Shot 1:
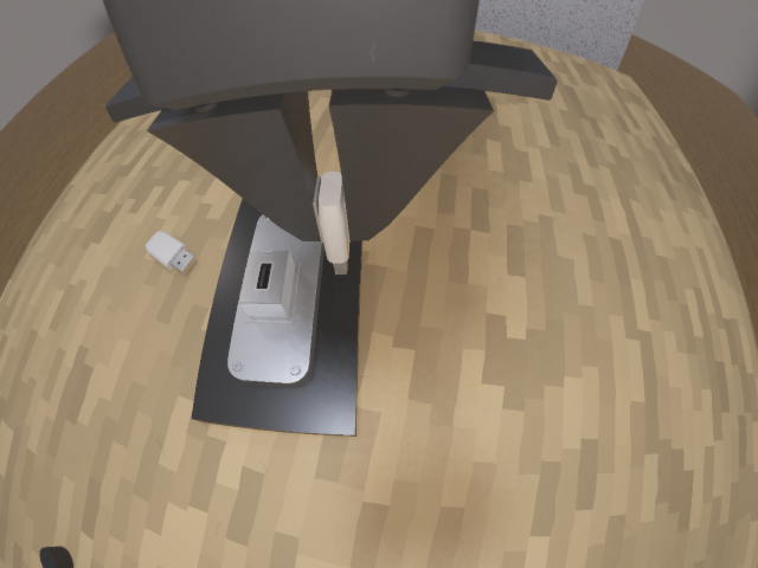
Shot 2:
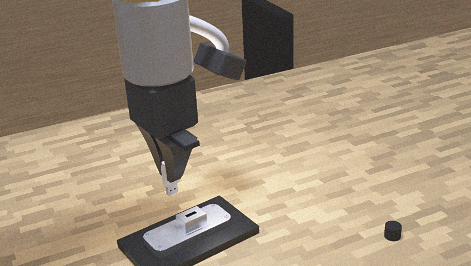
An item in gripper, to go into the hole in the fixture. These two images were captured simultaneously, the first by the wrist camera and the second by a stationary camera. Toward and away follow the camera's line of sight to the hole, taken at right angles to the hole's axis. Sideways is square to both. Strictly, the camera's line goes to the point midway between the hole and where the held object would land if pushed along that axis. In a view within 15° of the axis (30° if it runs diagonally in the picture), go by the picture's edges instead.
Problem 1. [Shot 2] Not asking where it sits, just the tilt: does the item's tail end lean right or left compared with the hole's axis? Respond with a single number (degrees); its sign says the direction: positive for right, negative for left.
0.0

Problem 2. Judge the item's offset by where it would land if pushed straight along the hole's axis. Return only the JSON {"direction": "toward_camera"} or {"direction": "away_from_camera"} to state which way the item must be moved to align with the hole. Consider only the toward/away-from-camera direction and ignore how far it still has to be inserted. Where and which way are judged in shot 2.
{"direction": "toward_camera"}

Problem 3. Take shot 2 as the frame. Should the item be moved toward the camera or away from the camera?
toward the camera

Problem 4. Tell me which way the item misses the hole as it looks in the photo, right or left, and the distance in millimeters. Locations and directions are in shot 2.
Left, 16.9 millimeters

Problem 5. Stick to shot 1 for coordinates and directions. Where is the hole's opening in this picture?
x=264, y=275

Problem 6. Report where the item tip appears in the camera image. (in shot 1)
x=342, y=261

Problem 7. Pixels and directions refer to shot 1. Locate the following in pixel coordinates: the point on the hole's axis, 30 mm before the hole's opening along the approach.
x=241, y=231

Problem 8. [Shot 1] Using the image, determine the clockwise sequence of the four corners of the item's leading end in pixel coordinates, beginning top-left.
x=337, y=248, x=348, y=248, x=347, y=275, x=335, y=275

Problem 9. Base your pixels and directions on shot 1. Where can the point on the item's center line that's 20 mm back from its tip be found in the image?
x=336, y=229

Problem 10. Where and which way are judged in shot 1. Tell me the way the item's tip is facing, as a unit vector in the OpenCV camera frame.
[0.00, 0.49, 0.87]

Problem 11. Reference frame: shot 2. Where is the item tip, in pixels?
x=172, y=193

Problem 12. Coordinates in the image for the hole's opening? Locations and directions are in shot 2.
x=191, y=214

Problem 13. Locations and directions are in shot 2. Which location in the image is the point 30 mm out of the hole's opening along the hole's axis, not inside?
x=188, y=189

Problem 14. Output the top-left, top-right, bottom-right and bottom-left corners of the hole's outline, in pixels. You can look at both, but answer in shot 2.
x=184, y=215, x=194, y=210, x=197, y=213, x=187, y=217

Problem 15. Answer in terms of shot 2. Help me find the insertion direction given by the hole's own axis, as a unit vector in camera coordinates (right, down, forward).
[0.04, 0.88, 0.48]

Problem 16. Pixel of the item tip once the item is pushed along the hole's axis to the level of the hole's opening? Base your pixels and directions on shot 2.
x=173, y=200

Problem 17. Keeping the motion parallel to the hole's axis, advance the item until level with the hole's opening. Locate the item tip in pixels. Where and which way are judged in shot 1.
x=344, y=273
